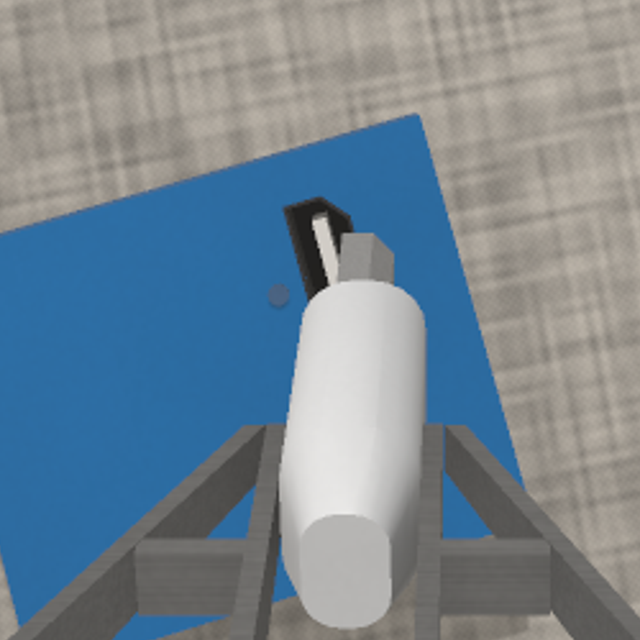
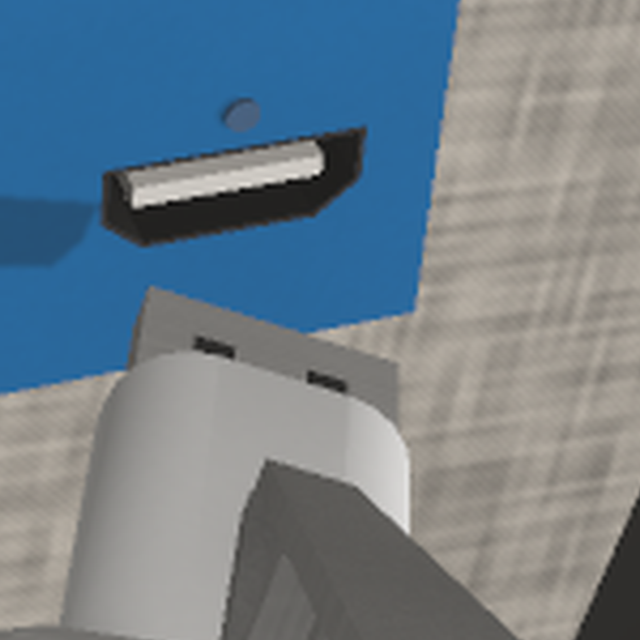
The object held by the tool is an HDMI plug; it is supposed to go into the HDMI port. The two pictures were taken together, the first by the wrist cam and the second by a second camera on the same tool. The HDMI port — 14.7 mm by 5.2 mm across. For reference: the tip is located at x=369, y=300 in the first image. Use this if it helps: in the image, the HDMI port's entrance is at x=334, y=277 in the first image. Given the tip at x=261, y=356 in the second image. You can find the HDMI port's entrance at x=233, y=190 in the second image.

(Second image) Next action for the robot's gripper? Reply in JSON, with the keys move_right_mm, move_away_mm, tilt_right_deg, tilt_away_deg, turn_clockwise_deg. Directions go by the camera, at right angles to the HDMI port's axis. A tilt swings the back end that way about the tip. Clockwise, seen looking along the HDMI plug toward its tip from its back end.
{"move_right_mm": 2.9, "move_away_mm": -1.8, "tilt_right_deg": 17, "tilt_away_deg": 20, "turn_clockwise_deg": -15}
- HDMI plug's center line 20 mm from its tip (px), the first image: x=357, y=439
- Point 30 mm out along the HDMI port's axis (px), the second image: x=444, y=579
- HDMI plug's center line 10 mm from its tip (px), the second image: x=250, y=464
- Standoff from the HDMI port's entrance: 10.2 mm
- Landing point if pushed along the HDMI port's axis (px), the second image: x=198, y=235
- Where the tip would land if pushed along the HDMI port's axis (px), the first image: x=368, y=287
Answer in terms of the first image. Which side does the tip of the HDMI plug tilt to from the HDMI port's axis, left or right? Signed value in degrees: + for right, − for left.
3
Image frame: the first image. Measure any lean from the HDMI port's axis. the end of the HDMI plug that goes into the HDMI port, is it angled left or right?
right
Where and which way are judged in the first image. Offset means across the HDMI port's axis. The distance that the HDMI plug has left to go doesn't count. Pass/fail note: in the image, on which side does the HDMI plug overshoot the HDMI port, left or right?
Right
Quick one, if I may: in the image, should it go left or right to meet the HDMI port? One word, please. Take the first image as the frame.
left
